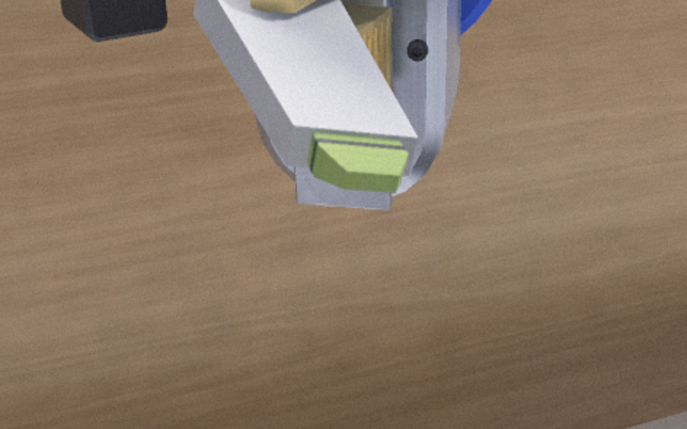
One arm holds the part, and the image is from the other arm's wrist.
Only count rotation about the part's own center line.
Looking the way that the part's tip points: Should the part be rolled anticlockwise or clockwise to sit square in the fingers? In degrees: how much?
Clockwise, 13 degrees
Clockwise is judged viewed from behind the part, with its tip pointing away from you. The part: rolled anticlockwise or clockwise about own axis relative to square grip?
Anticlockwise
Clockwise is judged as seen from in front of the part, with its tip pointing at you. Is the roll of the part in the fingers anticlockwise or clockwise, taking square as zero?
Clockwise
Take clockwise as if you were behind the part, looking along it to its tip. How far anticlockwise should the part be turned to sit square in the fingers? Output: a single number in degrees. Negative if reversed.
-13
